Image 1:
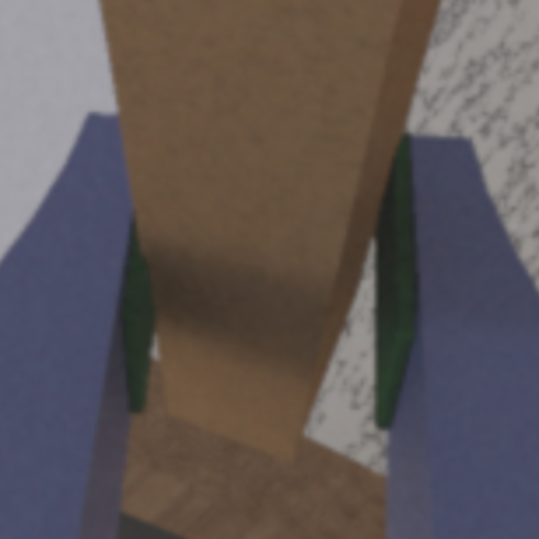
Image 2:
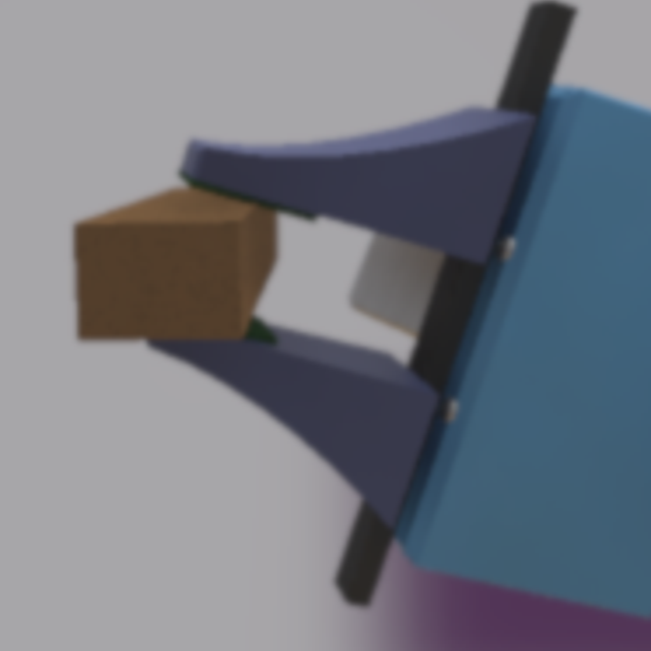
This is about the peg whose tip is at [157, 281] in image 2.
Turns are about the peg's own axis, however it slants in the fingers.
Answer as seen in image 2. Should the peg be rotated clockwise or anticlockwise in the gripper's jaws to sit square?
clockwise
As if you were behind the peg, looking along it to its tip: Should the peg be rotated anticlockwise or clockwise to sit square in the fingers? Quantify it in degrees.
anticlockwise, 18°
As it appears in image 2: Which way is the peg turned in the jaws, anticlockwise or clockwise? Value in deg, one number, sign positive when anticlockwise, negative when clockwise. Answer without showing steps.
18
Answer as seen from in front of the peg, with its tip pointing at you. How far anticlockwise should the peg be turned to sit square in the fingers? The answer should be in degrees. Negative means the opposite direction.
-18
